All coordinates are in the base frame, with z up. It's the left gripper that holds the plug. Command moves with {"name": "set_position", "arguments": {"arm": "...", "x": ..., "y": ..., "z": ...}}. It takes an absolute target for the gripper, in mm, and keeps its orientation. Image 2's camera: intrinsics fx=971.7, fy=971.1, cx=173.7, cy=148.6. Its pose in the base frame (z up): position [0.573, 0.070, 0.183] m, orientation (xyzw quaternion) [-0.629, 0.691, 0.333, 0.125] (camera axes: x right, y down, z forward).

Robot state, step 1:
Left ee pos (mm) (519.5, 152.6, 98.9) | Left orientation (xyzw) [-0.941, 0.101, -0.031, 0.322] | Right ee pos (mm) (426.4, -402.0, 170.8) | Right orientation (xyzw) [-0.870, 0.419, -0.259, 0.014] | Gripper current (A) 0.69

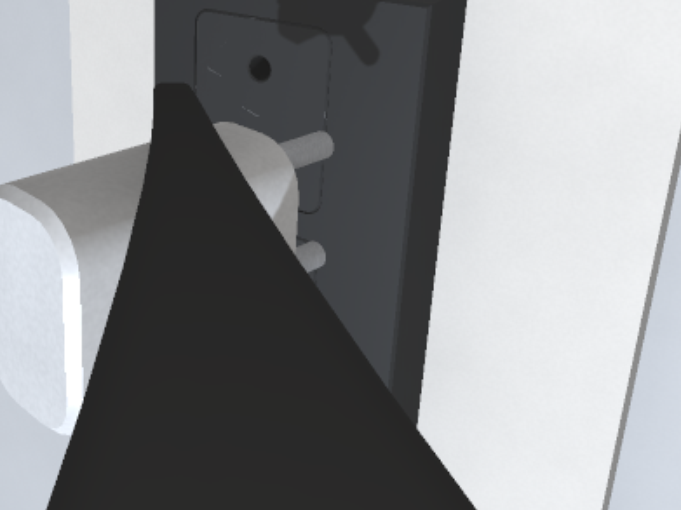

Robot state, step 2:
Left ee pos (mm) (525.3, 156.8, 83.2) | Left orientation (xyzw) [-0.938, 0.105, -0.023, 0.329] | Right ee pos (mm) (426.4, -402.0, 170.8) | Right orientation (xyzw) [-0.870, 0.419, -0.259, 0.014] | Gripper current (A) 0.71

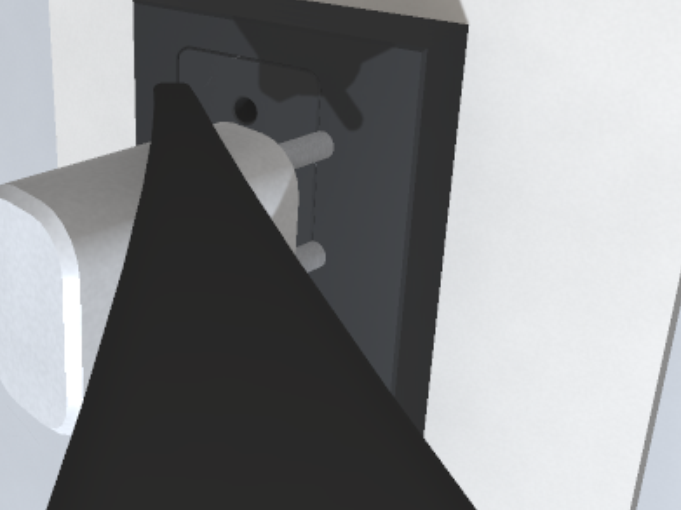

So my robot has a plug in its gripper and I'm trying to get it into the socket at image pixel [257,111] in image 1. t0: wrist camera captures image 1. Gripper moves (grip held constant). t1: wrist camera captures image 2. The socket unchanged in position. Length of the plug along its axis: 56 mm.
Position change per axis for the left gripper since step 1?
(5.8, 4.2, -15.7)

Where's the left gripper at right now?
(525.3, 156.8, 83.2)

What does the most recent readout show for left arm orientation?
[-0.938, 0.105, -0.023, 0.329]
